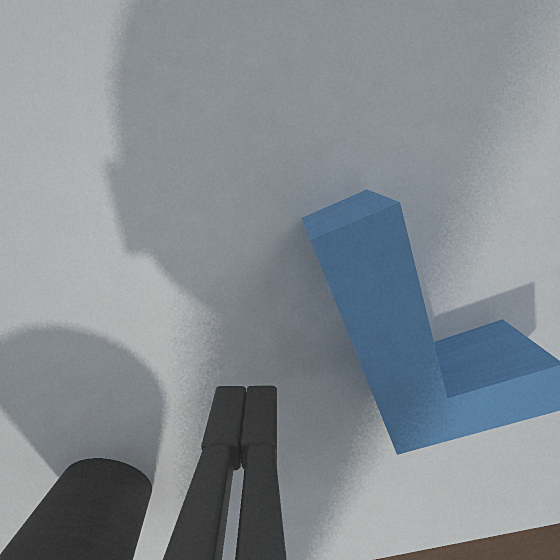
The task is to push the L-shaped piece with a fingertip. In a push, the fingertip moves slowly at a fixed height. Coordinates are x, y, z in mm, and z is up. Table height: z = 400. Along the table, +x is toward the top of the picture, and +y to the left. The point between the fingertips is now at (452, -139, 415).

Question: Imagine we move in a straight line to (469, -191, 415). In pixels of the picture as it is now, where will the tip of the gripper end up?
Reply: (404, 358)

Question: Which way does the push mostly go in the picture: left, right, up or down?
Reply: right

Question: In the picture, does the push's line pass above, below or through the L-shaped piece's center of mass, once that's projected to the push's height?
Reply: Through it

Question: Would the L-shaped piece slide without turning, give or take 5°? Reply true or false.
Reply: true

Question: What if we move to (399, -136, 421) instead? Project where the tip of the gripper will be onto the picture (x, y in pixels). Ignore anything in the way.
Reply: (246, 505)

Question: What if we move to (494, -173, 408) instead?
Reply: (353, 281)
